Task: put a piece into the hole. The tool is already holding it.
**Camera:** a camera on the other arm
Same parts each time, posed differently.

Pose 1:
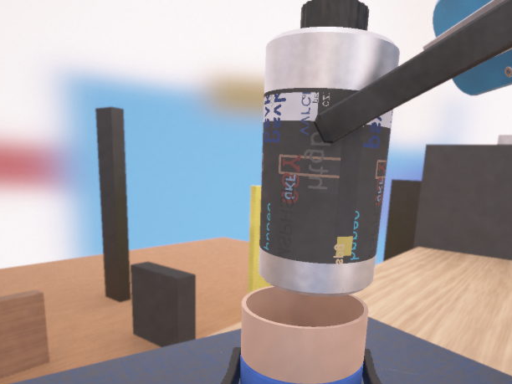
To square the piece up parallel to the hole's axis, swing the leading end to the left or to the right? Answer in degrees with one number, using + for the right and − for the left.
1
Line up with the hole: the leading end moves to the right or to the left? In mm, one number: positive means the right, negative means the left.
-3.8
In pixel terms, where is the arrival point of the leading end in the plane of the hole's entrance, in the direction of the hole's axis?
(313, 301)

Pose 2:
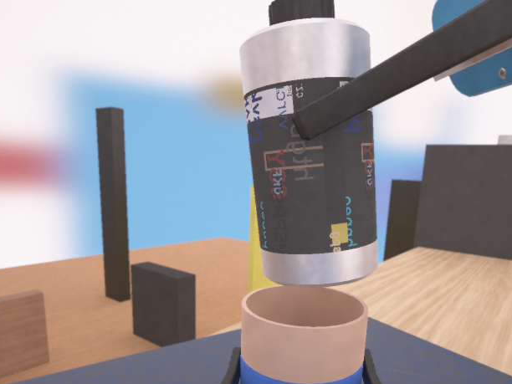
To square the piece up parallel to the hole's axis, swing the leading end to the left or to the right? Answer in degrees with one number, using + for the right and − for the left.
-8
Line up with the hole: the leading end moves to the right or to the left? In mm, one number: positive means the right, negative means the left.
-5.7
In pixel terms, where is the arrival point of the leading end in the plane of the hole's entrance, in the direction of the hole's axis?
(318, 301)

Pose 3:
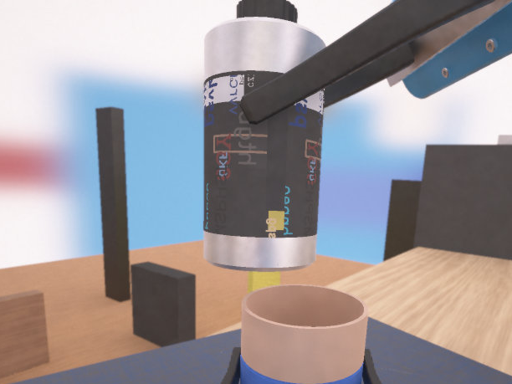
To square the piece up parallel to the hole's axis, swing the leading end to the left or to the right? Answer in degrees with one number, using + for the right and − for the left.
0
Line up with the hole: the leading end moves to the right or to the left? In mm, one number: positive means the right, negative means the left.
20.6
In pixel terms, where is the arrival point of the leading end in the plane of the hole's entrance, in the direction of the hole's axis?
(259, 294)

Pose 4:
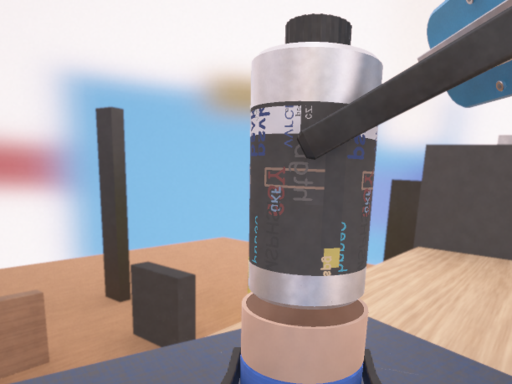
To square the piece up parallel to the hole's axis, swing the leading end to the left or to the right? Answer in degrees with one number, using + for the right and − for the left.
-1
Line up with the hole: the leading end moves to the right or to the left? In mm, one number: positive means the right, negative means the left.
-0.2
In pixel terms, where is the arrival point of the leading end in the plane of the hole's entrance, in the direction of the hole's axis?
(305, 302)

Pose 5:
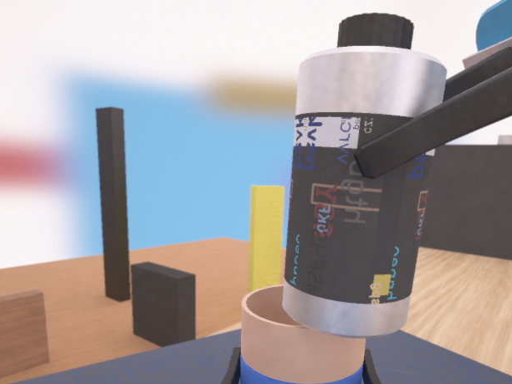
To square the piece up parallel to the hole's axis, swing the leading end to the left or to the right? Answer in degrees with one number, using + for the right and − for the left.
2
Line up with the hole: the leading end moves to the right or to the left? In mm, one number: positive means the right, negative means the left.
-16.2
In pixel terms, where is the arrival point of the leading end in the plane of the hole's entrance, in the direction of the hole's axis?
(342, 315)

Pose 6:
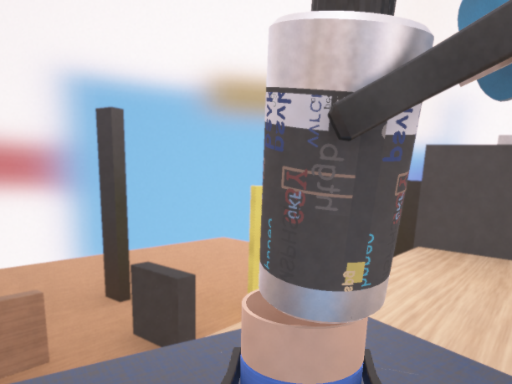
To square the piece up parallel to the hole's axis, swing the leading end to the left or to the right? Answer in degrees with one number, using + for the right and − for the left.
2
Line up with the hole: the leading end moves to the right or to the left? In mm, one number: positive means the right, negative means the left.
-6.4
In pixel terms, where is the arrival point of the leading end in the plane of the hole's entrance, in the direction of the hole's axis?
(319, 314)

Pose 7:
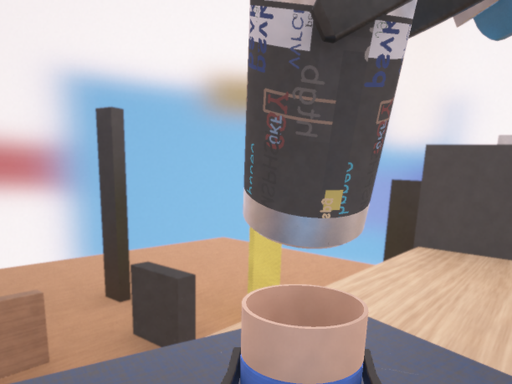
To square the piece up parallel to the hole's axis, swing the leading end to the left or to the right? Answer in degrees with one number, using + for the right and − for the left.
4
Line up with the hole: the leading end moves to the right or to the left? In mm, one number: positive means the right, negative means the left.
2.6
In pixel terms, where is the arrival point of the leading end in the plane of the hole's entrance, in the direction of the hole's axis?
(298, 303)

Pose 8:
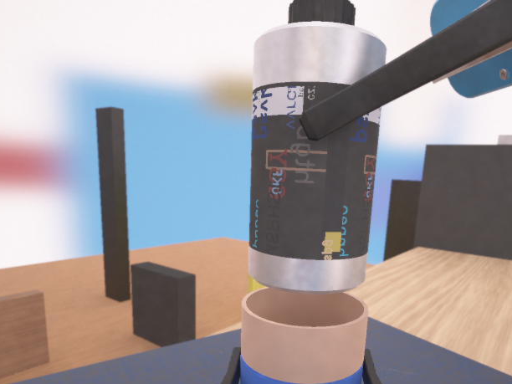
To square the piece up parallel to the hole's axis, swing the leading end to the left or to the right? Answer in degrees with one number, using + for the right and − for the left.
0
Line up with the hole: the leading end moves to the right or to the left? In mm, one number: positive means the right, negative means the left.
0.0
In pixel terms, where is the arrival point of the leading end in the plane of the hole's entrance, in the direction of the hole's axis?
(304, 302)
